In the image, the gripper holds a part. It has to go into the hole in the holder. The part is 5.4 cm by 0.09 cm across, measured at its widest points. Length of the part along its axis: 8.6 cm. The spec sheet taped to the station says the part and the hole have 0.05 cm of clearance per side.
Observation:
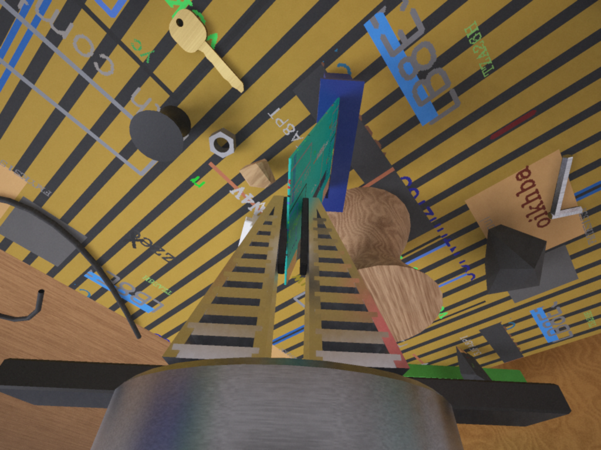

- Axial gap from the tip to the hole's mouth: 0.03 cm
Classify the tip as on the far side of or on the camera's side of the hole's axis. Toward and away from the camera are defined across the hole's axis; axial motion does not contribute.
Camera's side
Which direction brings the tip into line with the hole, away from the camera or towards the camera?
Away
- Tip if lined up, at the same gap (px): (331, 158)
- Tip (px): (332, 146)
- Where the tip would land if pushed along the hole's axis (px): (332, 146)
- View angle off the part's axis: 22°
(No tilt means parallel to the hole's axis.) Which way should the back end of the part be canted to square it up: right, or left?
It should be canted right.
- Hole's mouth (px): (331, 158)
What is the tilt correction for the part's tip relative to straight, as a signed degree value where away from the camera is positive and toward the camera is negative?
-4°
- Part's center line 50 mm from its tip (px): (312, 185)
